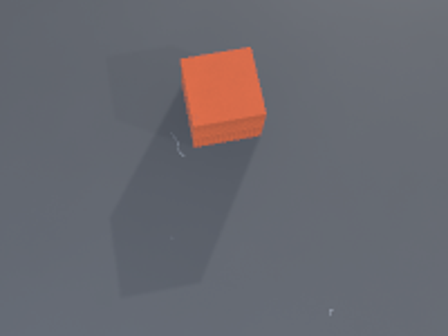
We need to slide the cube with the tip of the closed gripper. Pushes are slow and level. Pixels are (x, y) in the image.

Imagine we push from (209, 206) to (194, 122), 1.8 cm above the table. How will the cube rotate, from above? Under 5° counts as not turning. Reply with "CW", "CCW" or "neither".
CW
